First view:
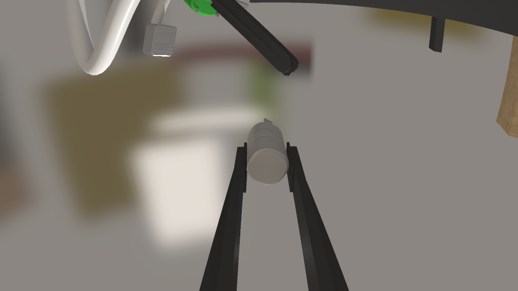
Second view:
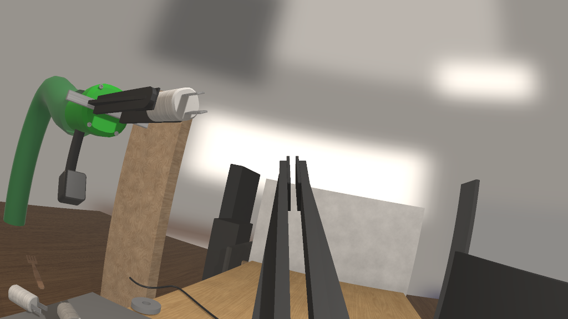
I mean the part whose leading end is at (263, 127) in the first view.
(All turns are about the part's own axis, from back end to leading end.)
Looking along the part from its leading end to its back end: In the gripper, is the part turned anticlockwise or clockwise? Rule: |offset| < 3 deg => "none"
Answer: Anticlockwise

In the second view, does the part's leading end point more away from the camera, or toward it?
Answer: Toward

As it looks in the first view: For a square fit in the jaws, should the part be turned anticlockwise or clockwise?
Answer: Anticlockwise
